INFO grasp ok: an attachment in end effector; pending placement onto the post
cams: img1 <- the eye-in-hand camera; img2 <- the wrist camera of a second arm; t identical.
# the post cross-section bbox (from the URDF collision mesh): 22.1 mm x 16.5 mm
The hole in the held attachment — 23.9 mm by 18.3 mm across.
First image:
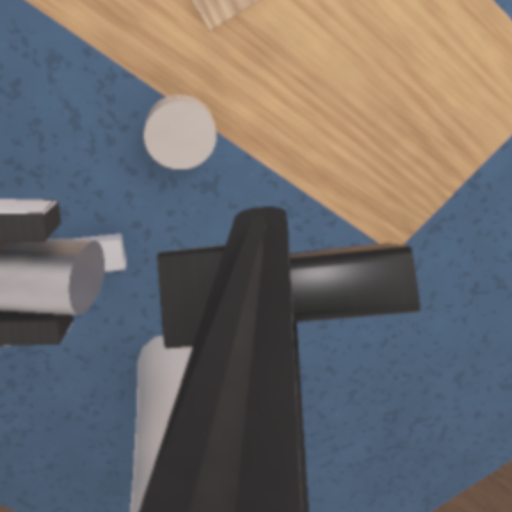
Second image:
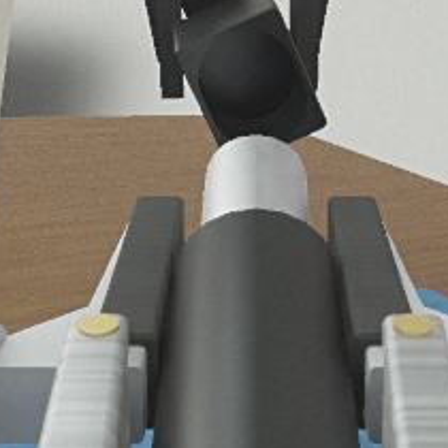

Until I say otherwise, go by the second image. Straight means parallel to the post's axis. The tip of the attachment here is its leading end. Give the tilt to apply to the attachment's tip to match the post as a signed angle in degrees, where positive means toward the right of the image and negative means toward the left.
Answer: -7°

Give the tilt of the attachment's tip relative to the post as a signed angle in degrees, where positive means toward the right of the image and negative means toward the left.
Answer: +7°

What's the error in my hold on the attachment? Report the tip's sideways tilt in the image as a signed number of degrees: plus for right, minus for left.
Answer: 7°

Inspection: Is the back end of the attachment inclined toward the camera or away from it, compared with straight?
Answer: The back end is inclined 2° away from the camera.

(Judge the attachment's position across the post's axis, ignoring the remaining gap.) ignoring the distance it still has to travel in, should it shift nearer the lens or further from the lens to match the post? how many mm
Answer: further from the lens, 8.0 mm

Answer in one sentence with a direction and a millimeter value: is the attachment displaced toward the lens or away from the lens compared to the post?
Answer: It is displaced 8.0 mm toward the lens.

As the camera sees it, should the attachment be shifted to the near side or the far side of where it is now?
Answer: the far side
